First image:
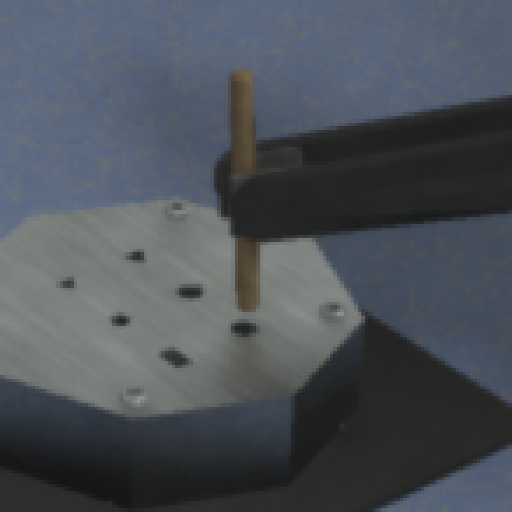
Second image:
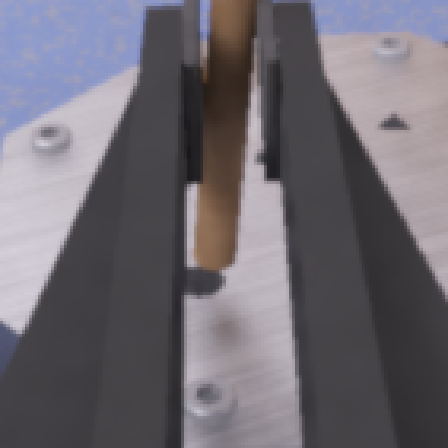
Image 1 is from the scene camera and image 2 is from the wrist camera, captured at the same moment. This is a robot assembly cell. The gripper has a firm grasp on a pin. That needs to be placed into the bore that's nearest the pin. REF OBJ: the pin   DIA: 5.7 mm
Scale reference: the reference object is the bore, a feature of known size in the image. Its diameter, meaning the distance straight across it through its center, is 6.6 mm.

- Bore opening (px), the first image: [244, 328]
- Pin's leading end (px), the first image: [248, 308]
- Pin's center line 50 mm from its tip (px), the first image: [242, 113]
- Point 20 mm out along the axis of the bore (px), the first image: [247, 256]
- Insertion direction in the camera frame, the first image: [-0.06, 0.78, 0.62]
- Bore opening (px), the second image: [200, 281]
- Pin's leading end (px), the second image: [214, 262]
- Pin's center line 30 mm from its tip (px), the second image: [230, 57]
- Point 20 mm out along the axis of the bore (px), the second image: [193, 156]
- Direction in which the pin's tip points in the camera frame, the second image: [-0.02, 0.85, 0.53]
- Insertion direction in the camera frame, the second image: [0.07, 0.83, 0.55]
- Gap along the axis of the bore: 4 mm
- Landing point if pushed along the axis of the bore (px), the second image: [215, 287]
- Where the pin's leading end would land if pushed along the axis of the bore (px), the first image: [247, 323]
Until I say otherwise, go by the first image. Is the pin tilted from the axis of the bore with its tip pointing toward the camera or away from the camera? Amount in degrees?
Toward, 5 deg
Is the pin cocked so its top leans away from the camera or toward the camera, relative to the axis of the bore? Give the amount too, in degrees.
Away, 5 deg
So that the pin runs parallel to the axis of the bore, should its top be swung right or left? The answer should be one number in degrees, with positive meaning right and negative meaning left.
4
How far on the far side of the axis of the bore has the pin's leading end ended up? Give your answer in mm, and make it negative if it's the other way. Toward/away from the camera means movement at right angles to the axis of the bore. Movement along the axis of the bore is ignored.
2
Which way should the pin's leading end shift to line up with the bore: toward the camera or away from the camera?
Toward
